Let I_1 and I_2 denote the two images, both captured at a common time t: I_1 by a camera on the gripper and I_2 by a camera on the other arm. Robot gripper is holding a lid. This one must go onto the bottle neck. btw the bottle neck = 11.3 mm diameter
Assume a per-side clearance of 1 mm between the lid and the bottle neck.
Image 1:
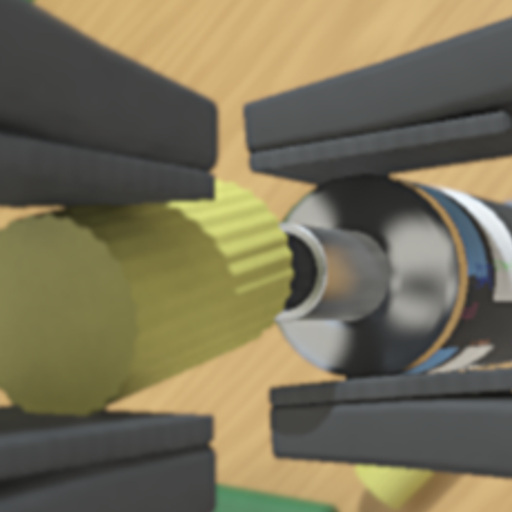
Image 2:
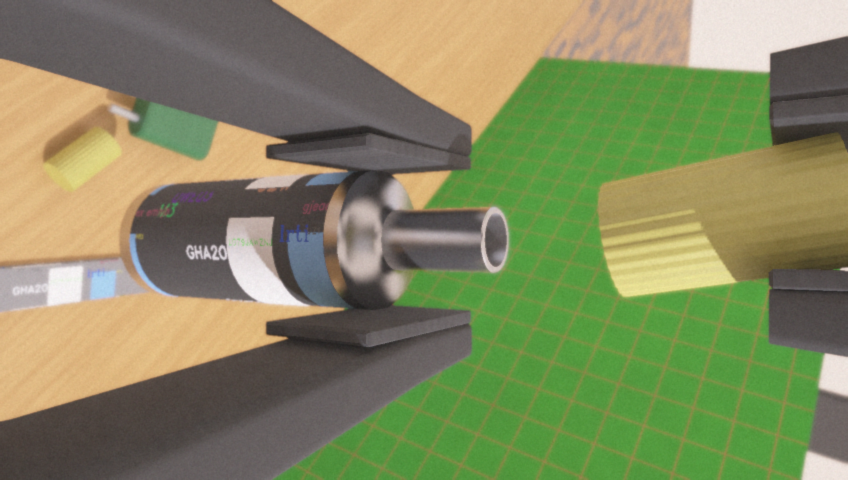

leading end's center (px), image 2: [615, 239]

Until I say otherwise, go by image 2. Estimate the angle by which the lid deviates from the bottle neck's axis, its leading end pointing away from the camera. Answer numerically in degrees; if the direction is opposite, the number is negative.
-1

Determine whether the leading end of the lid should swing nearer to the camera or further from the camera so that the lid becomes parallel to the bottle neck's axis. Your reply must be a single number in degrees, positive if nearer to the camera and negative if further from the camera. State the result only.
-1
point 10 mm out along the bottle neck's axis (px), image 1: [241, 269]
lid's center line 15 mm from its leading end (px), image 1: [138, 289]
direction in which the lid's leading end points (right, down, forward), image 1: [0.51, -0.17, 0.84]

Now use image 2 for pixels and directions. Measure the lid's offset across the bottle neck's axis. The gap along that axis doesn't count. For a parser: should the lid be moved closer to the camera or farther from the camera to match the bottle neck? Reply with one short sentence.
It should be moved farther from the camera.
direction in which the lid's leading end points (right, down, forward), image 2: [-0.86, 0.18, 0.49]
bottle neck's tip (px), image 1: [280, 271]
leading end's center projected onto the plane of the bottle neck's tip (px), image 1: [297, 270]
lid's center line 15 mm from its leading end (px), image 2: [724, 220]
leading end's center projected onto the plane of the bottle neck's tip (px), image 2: [491, 239]
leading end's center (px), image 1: [213, 264]
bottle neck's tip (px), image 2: [496, 239]

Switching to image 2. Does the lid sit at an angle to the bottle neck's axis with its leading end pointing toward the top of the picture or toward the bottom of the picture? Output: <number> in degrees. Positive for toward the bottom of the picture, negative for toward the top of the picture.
10
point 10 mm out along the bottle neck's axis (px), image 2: [553, 239]
